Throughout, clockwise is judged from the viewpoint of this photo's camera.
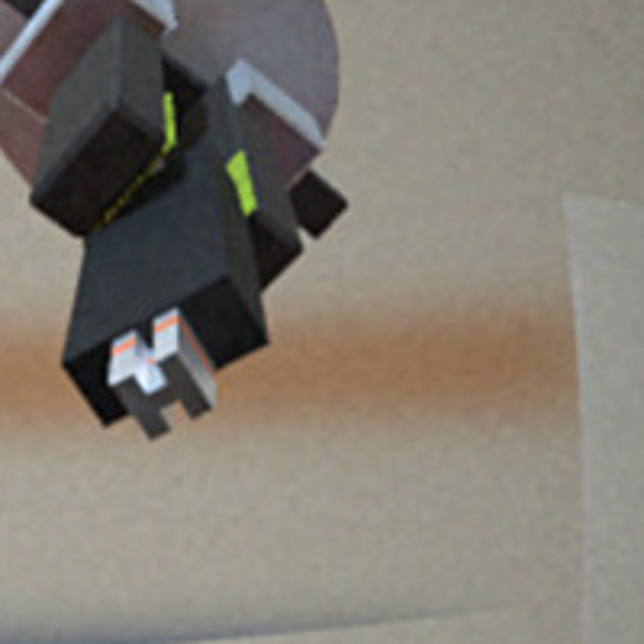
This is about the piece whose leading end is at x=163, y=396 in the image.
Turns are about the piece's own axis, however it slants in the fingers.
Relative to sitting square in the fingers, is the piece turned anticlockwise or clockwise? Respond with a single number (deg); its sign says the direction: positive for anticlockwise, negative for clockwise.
-19
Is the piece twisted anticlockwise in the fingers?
No
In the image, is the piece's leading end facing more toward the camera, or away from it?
Toward
